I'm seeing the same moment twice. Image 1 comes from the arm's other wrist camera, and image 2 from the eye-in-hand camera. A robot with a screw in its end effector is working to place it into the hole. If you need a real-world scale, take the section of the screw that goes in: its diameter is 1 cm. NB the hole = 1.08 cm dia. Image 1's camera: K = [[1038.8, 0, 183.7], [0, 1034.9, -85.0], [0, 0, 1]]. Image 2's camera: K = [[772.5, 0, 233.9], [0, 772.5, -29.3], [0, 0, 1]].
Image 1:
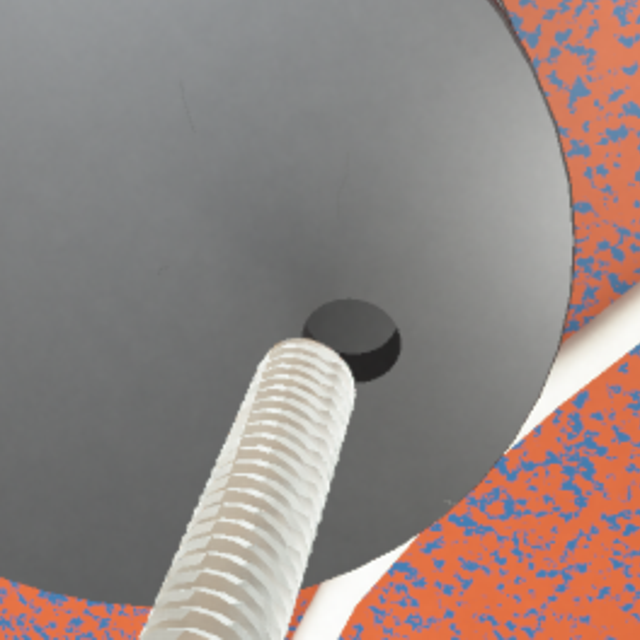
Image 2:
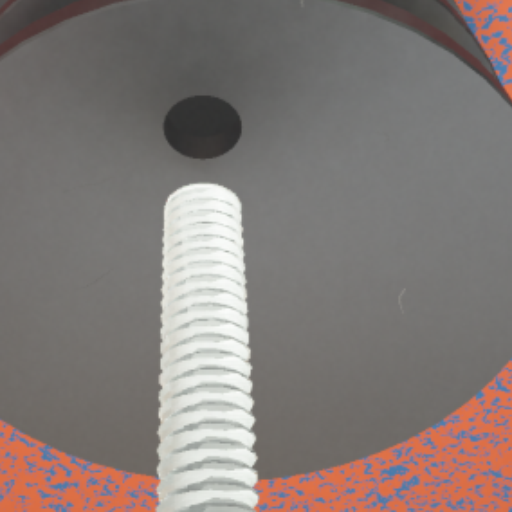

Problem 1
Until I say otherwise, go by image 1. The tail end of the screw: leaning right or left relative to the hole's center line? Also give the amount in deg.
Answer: 11 deg left

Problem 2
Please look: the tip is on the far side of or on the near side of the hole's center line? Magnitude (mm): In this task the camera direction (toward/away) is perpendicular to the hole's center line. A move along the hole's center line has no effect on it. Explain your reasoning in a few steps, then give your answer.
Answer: Image 1: tip at (307, 380), hole at (351, 341)
Image 2: tip at (202, 204), hole at (202, 127)
Let g be the gap along the axis, d the offset away from image 1's camera, and s the offset to the right in image 1
s ≈ -4.5 mm
In image 1 it looks 3.8 mm out along the axis: 0.6 g + 0.8 d + 0.02 s = 3.8
In image 2 it looks 9.8 mm out along the axis: 0.61 g - 0.39 d - 0.69 s = 9.8
Solving: g = 9.5 mm, d = -2.3 mm
Answer: 2.3 mm to the near side

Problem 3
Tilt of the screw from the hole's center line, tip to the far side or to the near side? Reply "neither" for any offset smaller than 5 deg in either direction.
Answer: neither

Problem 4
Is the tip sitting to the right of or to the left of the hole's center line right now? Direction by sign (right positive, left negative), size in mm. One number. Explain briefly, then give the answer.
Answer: Tip at (307, 380), hole at (351, 341)
Gap along the axis ≈ 9.5 mm
Pushed straight in, it lands at (309, 321)
Its miss has a component of 41.3 px left
Scale that way ≈ 9.19 px/mm
Offset = 41.3 / 9.19 = 4.5 mm
Answer: -4.5
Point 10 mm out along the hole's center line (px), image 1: (352, 405)
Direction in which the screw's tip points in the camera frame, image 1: [0.33, -0.18, 0.93]
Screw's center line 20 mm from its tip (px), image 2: (205, 360)
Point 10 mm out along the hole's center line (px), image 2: (201, 177)
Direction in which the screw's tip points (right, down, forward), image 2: [-0.05, -0.61, 0.79]
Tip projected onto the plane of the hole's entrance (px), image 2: (203, 157)
